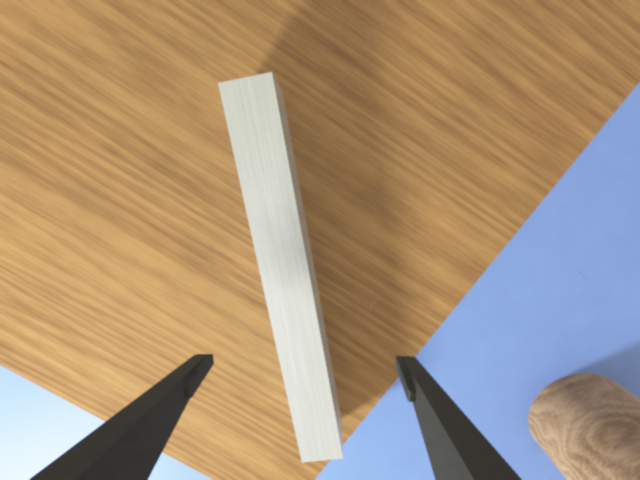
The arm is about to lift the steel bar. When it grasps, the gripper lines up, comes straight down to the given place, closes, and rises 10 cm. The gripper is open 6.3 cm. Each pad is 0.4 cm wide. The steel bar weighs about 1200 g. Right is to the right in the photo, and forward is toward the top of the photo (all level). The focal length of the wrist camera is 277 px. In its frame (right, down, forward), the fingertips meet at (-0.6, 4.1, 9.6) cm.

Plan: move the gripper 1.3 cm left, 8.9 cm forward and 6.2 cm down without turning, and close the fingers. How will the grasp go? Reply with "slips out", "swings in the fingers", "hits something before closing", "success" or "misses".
swings in the fingers
